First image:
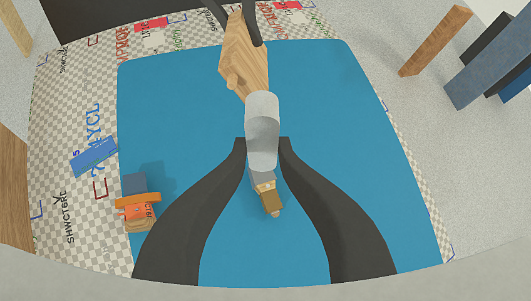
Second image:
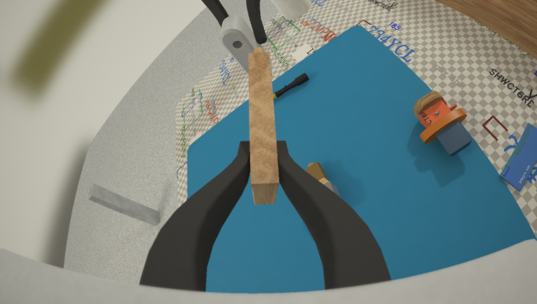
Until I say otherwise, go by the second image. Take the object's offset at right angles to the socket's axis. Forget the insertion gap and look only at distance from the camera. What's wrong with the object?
Too close to the camera.
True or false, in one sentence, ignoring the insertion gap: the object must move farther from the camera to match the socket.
True, it must move farther from the camera.
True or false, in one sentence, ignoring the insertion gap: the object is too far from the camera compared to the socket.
False, it is not too far from the camera.
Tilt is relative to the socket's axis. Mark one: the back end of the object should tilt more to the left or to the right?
left
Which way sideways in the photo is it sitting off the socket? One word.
right
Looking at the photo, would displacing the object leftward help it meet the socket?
Yes
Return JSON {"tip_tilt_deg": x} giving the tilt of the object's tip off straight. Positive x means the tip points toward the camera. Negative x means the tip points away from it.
{"tip_tilt_deg": 4}
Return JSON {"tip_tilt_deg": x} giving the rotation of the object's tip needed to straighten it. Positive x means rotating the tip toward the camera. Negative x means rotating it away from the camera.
{"tip_tilt_deg": -4}
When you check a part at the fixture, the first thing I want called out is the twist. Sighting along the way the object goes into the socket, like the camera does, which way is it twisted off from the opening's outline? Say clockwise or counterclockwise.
clockwise
